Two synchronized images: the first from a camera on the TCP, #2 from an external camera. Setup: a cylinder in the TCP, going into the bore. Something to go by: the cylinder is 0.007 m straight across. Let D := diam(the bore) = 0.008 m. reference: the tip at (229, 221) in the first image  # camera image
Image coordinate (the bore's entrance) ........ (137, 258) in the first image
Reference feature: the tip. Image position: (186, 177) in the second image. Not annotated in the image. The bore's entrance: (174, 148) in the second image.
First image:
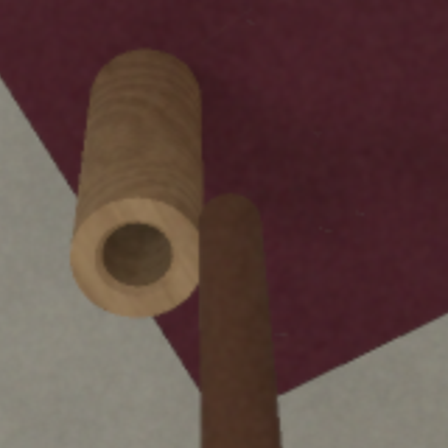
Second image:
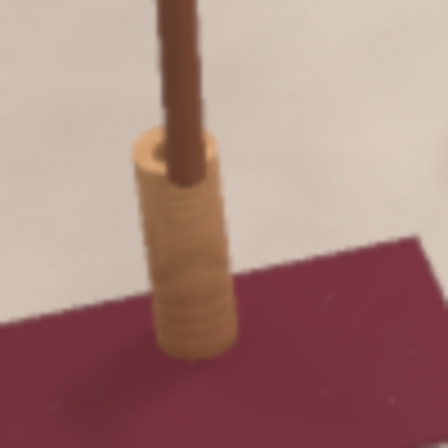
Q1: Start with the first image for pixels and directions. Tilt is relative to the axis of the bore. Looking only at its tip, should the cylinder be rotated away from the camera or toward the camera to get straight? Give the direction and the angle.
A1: Toward the camera, 3°
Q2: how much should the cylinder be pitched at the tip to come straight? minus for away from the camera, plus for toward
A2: +3°
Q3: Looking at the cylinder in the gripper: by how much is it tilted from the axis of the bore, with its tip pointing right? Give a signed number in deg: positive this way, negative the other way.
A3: 0
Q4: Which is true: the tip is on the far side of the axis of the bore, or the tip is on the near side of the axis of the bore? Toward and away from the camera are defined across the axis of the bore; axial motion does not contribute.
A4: near side
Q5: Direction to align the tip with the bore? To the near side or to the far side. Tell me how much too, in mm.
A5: 5.7 mm to the far side
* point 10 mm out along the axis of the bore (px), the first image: (134, 305)
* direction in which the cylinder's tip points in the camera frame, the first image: [-0.03, -0.23, 0.97]
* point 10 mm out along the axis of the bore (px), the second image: (168, 102)
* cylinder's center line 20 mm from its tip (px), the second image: (181, 83)
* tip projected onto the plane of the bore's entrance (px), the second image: (188, 186)
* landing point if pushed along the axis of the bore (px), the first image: (229, 212)
